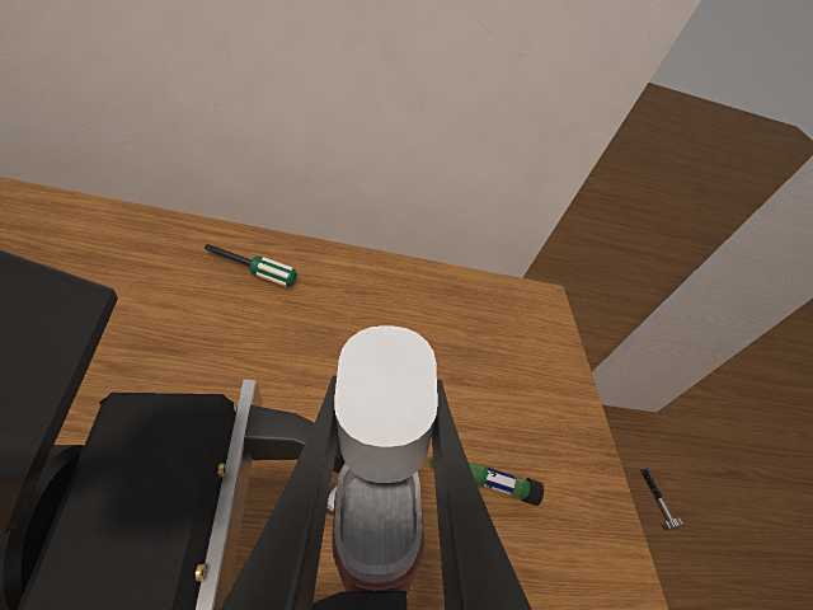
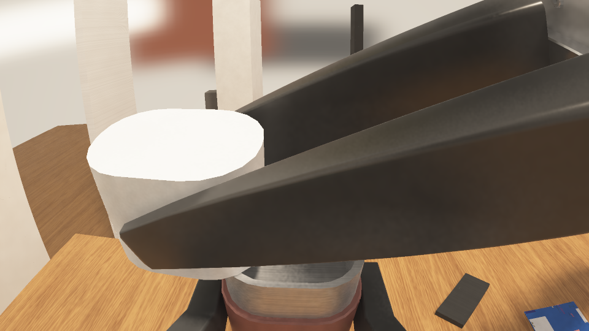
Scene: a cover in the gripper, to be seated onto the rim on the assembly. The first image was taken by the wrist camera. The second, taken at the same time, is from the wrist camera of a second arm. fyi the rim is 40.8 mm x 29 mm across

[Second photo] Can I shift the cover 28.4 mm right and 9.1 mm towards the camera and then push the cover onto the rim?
No. Twist the cover 2.3° counterclockwise, as seen from its tail end. Then make that move, and push it straight on.
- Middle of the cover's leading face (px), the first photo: [385, 424]
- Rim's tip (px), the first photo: [378, 506]
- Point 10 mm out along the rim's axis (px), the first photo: [378, 497]
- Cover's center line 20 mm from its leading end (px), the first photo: [386, 399]
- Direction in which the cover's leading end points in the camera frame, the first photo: [-0.04, 0.62, 0.79]
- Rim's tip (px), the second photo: [293, 245]
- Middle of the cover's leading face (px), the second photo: [193, 233]
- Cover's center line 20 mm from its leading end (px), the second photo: [180, 180]
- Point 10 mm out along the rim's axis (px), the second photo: [293, 220]
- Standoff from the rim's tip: 0.2 mm
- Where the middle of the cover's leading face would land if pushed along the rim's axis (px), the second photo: [193, 233]
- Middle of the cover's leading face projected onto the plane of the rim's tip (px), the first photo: [385, 424]
